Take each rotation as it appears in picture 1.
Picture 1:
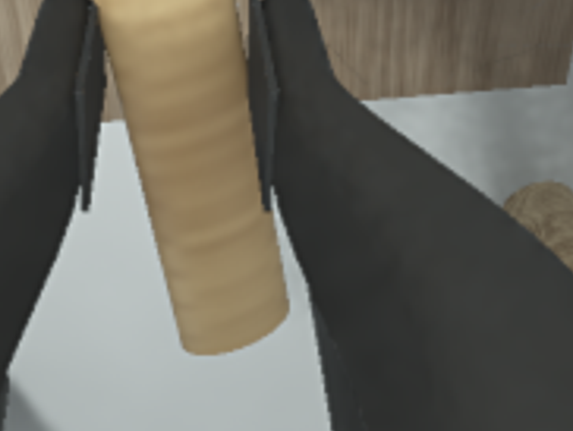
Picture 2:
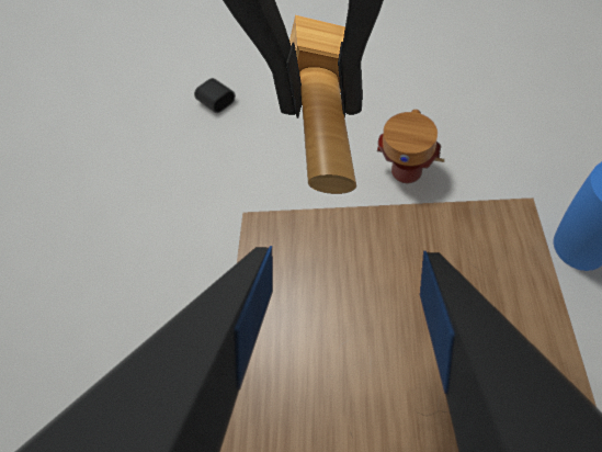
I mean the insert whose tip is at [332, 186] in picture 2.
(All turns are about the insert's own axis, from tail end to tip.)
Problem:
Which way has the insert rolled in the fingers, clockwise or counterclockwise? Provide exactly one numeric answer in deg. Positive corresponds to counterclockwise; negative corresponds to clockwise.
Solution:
+21
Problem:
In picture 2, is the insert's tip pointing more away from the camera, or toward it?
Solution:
Toward
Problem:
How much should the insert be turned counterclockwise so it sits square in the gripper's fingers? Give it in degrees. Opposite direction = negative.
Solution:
-21
